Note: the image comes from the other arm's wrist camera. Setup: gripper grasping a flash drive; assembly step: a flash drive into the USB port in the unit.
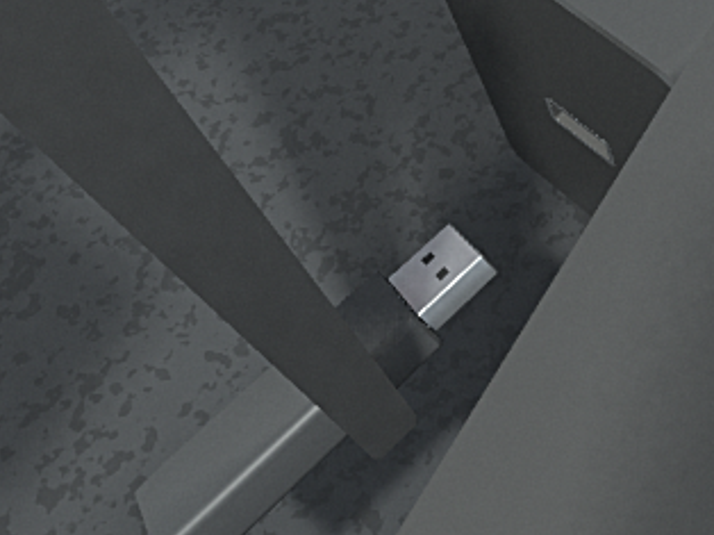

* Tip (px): (473,247)
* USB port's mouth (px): (579,131)
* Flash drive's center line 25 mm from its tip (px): (337,373)
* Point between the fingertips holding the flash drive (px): (356,402)
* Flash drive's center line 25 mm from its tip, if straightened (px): (335,373)
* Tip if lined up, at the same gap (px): (464,235)
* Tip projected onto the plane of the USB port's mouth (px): (587,143)
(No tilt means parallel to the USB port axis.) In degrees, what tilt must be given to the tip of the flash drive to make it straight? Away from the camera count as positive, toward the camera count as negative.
+7°
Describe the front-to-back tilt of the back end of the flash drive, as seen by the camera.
Leaning away from the camera
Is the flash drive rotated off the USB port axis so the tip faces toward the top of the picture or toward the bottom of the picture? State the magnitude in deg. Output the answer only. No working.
0°
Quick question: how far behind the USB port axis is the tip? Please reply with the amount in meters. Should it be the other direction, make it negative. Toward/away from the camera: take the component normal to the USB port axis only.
+0.002
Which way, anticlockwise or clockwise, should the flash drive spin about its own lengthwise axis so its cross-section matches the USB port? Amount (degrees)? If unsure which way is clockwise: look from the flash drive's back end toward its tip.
24° clockwise
